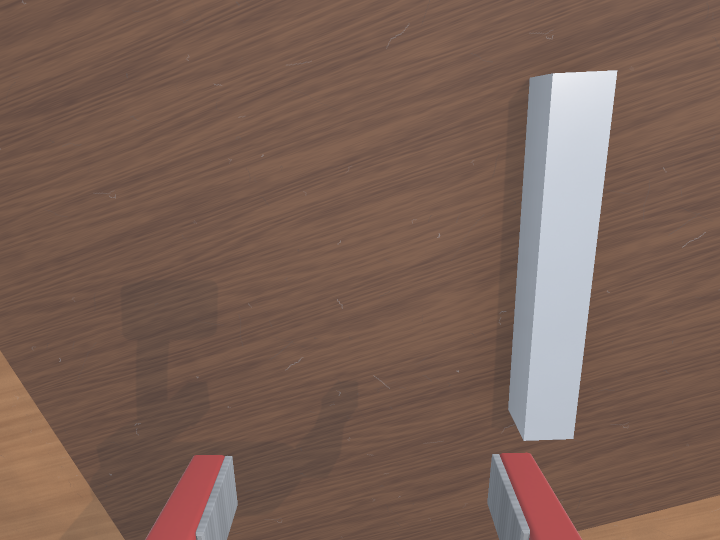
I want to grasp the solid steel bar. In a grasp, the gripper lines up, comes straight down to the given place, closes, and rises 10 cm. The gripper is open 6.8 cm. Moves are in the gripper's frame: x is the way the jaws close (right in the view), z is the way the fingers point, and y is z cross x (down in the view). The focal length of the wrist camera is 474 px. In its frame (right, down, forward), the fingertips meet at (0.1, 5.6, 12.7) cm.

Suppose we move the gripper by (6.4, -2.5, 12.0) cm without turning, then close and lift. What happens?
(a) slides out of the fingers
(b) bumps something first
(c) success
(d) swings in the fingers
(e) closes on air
b

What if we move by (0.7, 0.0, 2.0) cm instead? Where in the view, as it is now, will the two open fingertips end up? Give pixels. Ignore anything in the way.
(274, 432) and (496, 430)

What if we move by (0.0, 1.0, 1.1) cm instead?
(248, 477) and (476, 475)

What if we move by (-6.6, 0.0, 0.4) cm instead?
(0, 471) and (247, 469)

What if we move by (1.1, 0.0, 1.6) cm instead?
(284, 440) and (511, 438)

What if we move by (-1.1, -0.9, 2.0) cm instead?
(211, 408) and (436, 406)

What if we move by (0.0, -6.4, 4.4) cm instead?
(251, 212) and (468, 210)

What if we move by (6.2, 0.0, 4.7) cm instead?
(439, 382) and (627, 381)
